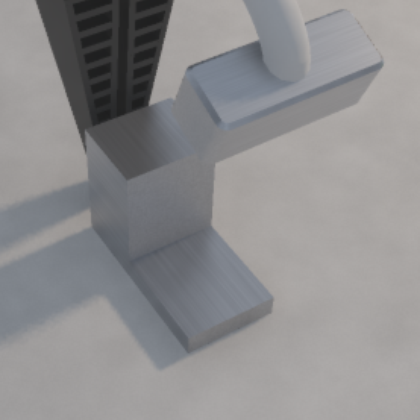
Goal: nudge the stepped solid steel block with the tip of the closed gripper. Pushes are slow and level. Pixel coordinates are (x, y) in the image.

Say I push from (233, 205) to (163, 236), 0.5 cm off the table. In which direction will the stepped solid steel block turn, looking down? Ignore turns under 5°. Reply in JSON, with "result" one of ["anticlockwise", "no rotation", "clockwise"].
{"result": "no rotation"}
